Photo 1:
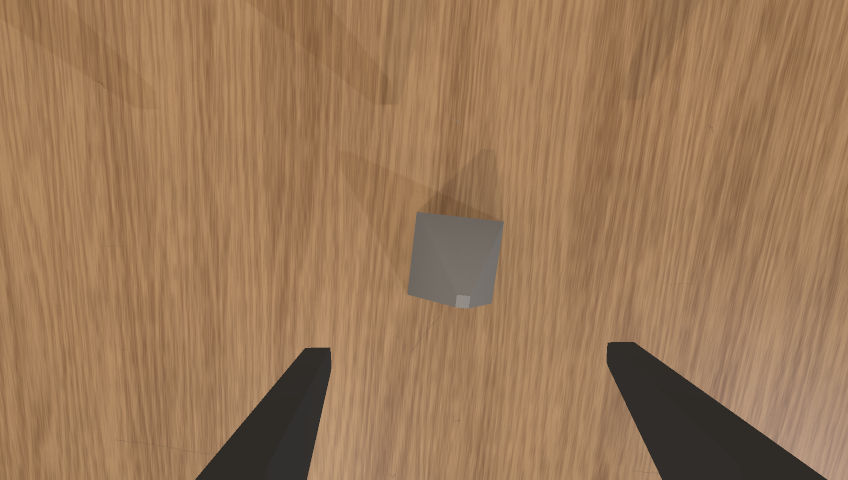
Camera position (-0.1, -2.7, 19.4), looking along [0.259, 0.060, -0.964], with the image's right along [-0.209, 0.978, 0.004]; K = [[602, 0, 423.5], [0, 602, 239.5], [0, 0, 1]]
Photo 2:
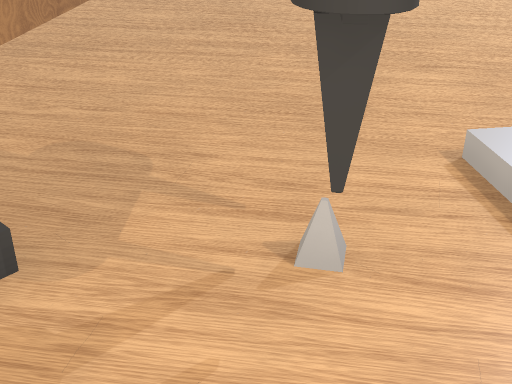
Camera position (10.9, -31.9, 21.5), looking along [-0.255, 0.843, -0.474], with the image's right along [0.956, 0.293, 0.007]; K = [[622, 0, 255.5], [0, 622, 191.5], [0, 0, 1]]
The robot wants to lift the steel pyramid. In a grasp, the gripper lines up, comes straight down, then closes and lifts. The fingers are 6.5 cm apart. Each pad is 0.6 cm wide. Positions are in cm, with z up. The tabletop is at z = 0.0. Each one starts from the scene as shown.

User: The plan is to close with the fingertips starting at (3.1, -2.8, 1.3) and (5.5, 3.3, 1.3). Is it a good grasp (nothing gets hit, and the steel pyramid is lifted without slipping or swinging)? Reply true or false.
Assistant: false

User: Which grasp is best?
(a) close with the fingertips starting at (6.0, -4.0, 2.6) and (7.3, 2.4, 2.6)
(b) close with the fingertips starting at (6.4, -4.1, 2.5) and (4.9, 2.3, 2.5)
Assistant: (b)

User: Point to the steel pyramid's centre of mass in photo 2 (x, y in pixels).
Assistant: (321, 240)

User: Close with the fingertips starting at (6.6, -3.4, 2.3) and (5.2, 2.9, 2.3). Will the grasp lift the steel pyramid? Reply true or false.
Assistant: true
